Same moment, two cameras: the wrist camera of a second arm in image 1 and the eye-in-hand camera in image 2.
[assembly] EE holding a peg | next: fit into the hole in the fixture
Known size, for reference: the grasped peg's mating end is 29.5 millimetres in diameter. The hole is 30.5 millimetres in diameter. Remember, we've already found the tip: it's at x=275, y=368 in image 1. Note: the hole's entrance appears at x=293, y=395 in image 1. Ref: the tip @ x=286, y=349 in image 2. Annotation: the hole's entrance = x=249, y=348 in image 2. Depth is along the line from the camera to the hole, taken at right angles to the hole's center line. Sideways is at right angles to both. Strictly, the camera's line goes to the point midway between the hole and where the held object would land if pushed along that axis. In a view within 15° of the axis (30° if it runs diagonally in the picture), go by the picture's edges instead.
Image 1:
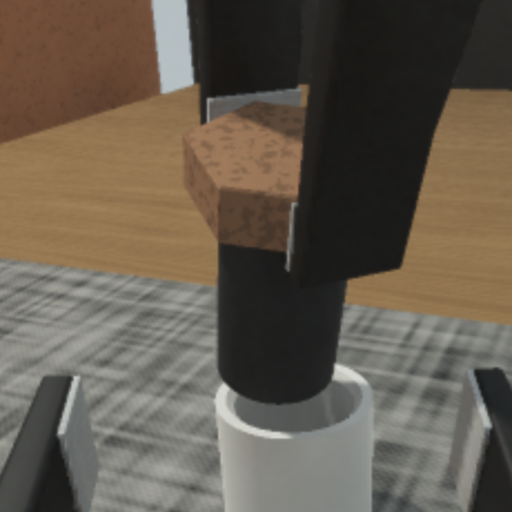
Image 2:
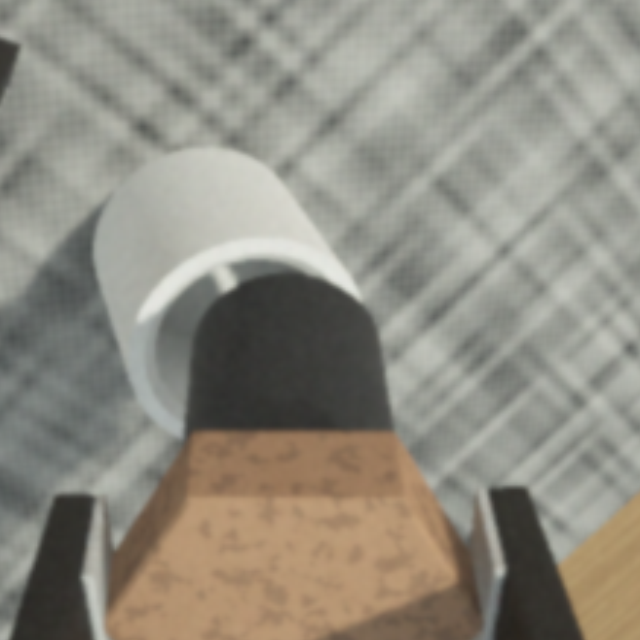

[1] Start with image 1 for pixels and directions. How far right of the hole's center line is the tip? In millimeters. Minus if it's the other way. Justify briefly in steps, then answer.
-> Tip at x=275, y=368, hole at x=293, y=395
Gap along the axis ≈ 6.4 mm
Pushed straight in, it lands at x=276, y=390
Its miss has a component of 17.2 px left
Scale that way ≈ 3.95 px/mm
Offset = 17.2 / 3.95 = 4.4 mm
So: -4.4
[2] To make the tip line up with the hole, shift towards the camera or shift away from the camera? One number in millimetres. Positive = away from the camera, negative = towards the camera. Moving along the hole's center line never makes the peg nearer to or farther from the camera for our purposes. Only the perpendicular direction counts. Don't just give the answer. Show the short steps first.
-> Image 1: tip at x=275, y=368, hole at x=293, y=395
Image 2: tip at x=286, y=349, hole at x=249, y=348
Let g be the gap along the axis, d the offset away from image 1's camera, and s the offset to the right in image 1
s ≈ -4.4 mm
In image 1 it looks 7.0 mm out along the axis: 0.86 g + 0.5 d + 0.01 s = 7.0
In image 2 it looks 5.1 mm across the axis (right is positive): 0.73 d - 0.68 s = 5.1
Solving: g = 6.5 mm, d = 2.9 mm
So: -2.9
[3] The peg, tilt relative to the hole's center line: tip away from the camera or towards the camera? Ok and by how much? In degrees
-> away, 14°
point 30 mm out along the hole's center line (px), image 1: x=289, y=284
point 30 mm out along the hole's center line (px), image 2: x=304, y=456
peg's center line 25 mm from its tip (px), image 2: x=288, y=444
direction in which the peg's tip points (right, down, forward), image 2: [-0.03, -0.62, 0.79]
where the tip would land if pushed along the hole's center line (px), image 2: x=275, y=328
